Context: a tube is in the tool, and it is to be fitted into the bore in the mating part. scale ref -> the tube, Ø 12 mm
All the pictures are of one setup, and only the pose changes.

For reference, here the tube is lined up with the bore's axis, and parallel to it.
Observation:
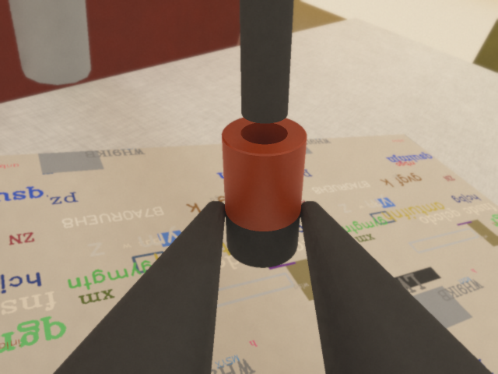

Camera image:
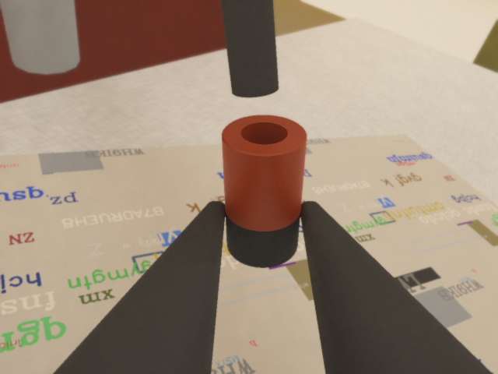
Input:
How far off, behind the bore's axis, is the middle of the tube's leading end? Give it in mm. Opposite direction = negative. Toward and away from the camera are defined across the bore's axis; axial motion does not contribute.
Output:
+2.3

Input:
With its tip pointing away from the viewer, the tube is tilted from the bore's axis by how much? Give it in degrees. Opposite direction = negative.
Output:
-5.0
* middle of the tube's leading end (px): [255, 89]
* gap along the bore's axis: 11.0 mm

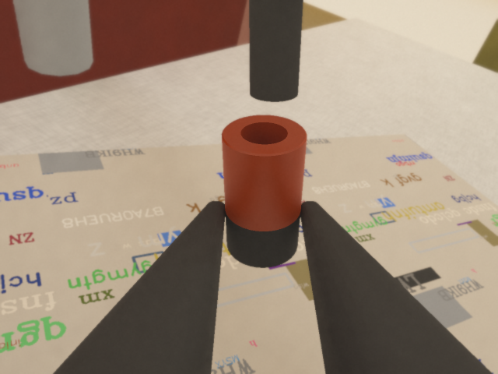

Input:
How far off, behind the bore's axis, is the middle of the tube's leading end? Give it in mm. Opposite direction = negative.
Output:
-0.8

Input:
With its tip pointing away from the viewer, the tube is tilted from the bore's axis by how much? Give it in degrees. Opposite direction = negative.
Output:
-3.3
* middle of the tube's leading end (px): [273, 93]
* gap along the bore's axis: 11.4 mm

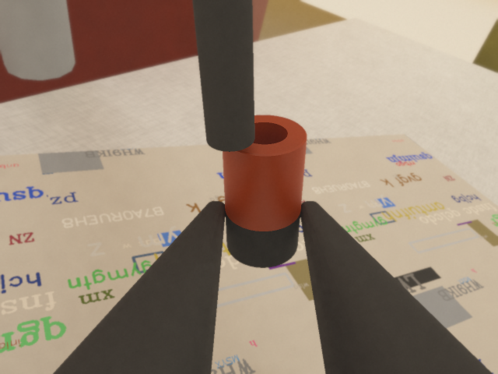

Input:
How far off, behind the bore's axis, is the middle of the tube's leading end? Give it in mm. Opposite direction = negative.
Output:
-7.3

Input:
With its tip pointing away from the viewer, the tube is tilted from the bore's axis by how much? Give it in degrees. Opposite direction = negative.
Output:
+3.0
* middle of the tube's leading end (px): [230, 138]
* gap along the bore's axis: 2.4 mm

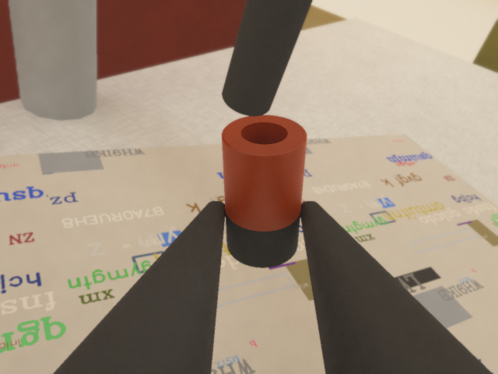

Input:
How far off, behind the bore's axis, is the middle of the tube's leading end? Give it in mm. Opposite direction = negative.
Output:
-6.6

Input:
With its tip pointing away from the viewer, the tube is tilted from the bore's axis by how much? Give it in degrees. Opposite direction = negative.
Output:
+15.0
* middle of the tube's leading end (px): [246, 98]
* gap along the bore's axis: 12.4 mm

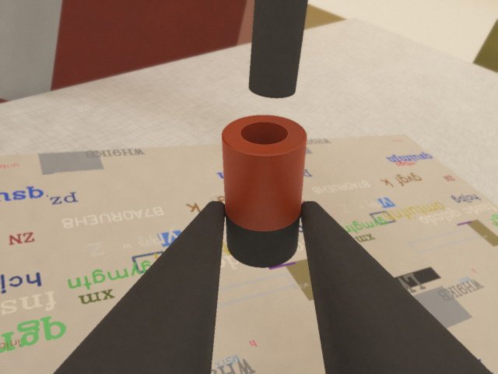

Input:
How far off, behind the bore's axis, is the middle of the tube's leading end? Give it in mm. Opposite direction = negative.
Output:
+2.2

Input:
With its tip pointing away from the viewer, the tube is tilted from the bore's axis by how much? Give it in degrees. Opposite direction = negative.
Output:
-0.3
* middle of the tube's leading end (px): [272, 88]
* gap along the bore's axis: 11.4 mm
